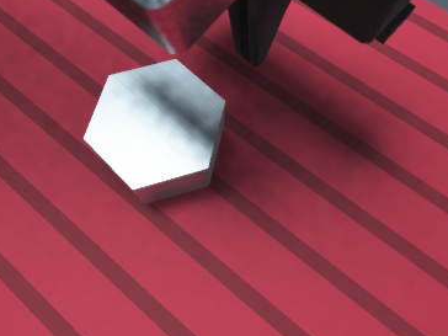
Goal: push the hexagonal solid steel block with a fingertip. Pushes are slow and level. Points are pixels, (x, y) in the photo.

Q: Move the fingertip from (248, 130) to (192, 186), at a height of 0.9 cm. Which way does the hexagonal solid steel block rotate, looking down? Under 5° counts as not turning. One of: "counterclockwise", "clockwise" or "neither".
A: clockwise
